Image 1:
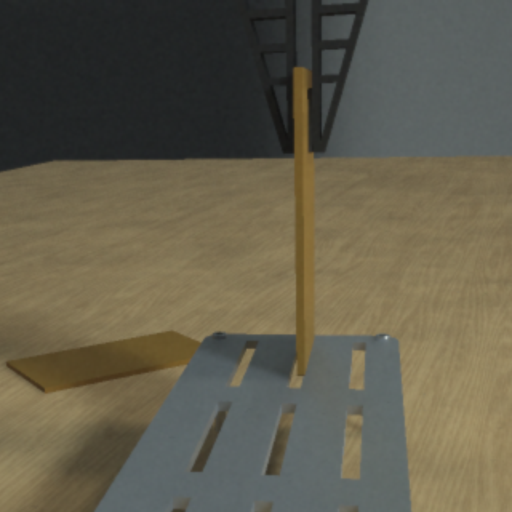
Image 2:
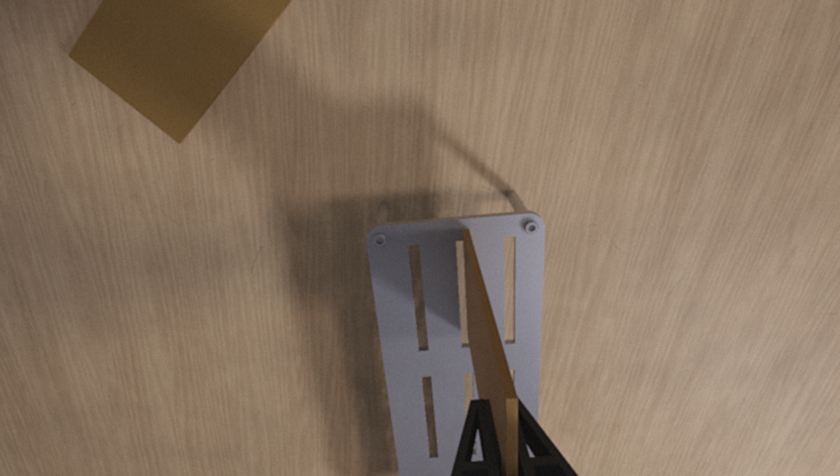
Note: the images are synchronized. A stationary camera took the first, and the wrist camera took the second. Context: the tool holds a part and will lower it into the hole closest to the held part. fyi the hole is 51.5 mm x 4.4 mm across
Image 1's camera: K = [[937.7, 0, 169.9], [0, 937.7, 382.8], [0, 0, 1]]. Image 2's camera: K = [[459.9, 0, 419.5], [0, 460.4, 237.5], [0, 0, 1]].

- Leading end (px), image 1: [306, 355]
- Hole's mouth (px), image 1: [299, 362]
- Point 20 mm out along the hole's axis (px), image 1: [299, 303]
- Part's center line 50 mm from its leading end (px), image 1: [305, 204]
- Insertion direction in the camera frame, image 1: [0.04, 0.95, 0.31]
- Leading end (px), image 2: [468, 285]
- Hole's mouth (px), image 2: [464, 297]
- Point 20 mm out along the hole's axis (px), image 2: [470, 325]
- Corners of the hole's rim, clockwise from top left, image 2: [456, 241], [467, 240], [471, 347], [461, 347]
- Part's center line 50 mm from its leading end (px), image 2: [485, 365]
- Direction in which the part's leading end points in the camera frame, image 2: [-0.01, -0.39, 0.92]
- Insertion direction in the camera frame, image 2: [-0.02, -0.42, 0.91]
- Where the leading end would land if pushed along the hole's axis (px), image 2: [467, 284]
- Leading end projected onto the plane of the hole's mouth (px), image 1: [306, 357]
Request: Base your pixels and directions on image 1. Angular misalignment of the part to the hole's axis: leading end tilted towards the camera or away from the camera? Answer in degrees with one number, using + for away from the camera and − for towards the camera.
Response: -2
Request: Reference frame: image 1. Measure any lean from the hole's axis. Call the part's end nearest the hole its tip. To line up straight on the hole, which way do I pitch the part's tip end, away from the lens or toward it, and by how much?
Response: Away from the lens, 2°
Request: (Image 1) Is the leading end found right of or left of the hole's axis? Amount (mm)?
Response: Right, 2.1 mm
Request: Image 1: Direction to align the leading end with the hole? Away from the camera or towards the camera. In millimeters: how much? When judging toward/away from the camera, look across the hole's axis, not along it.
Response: Towards, 5.8 mm
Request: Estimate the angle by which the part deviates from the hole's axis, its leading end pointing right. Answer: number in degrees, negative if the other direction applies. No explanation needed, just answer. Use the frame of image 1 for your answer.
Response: 0
